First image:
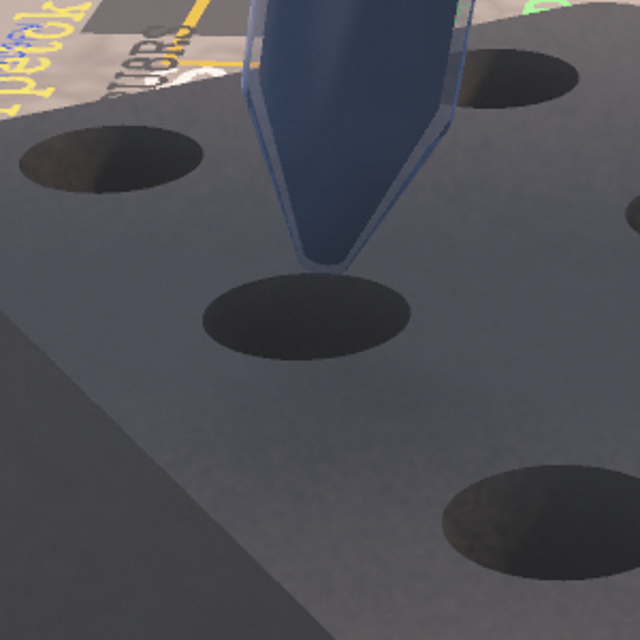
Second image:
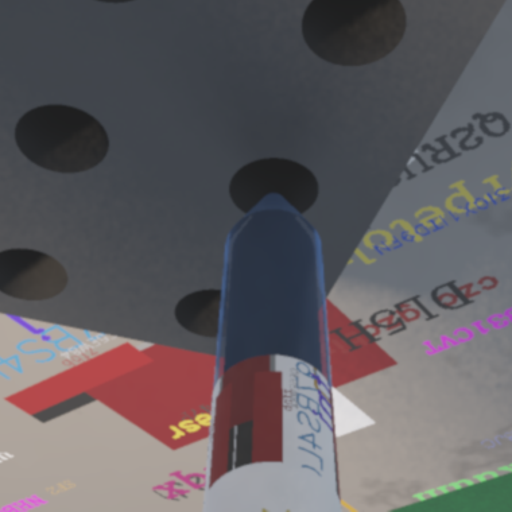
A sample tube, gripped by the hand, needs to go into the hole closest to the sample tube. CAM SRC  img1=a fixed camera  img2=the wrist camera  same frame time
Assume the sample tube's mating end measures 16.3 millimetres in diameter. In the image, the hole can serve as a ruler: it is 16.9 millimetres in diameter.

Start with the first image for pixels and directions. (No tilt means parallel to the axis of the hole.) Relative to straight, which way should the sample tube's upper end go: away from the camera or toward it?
Its upper end should go away from the camera.
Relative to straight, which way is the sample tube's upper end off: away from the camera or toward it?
Its upper end is off toward the camera.
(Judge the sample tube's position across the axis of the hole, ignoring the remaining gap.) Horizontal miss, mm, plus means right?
2 mm
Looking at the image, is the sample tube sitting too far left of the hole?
No
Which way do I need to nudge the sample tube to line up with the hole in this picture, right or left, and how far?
Left, 2 mm
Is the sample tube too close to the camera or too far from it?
Too close
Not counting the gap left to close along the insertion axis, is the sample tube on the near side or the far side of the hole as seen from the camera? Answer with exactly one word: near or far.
near
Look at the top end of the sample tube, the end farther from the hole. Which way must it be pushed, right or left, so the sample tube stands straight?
Left
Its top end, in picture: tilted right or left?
right
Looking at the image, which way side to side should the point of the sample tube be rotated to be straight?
Right
